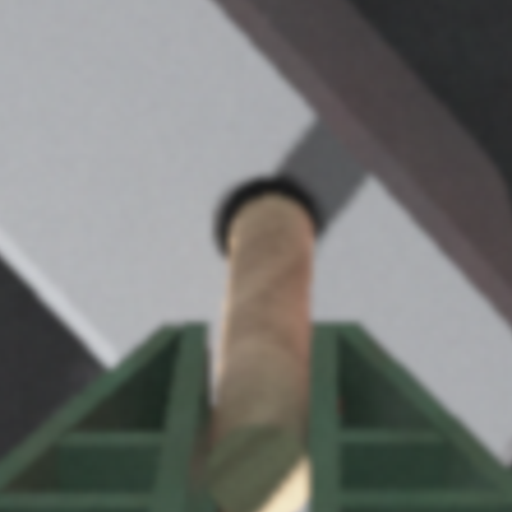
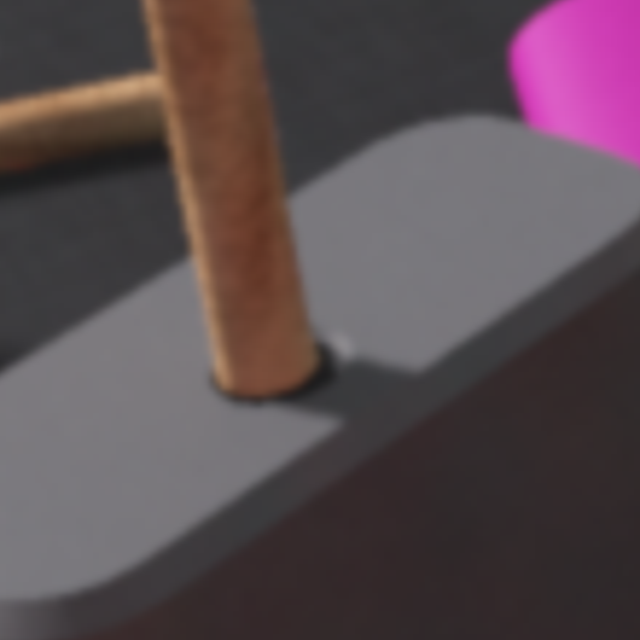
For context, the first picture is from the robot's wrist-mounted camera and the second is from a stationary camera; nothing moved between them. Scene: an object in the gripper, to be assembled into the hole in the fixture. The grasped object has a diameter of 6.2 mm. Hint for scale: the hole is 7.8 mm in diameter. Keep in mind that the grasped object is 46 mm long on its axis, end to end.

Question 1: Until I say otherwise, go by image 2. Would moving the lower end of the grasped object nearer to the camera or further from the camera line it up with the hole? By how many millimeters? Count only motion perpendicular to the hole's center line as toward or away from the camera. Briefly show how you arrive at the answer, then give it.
Image 2: tip at (267, 367), hole at (281, 365)
Image 1: tip at (272, 236), hole at (269, 225)
Let g be the gap along the axis, d the offset away from image 2's camera, and s the offset to the right in image 2
s ≈ -0.8 mm
In image 2 it looks 0.1 mm out along the axis: 0.86 g + 0.51 d = 0.1
In image 1 it looks 0.3 mm across the axis (right is positive): -0.98 d - 0.18 s = 0.3
Solving: g = 0.2 mm, d = -0.2 mm
Final answer: Further, 0.2 mm

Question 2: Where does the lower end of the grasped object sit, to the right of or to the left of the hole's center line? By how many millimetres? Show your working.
Tip at (267, 367), hole at (281, 365)
Gap along the axis ≈ 0.2 mm
Pushed straight in, it lands at (268, 369)
Its miss has a component of 13.5 px to the left
Scale that way ≈ 16.18 px/mm
Offset = 13.5 / 16.18 = 0.8 mm
Final answer: Left, 0.8 mm

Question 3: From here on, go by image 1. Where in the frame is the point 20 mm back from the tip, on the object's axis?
(267, 323)

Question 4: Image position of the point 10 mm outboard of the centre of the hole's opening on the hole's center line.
(266, 266)

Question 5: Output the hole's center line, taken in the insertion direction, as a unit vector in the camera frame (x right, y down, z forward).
[0.05, -0.23, 0.97]

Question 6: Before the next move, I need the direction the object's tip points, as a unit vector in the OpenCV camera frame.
[0.05, -0.23, 0.97]

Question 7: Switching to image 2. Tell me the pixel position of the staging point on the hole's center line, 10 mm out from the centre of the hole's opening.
(254, 226)

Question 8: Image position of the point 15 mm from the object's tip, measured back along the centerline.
(227, 156)

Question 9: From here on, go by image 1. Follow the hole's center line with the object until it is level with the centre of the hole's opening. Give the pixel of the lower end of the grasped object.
(272, 236)
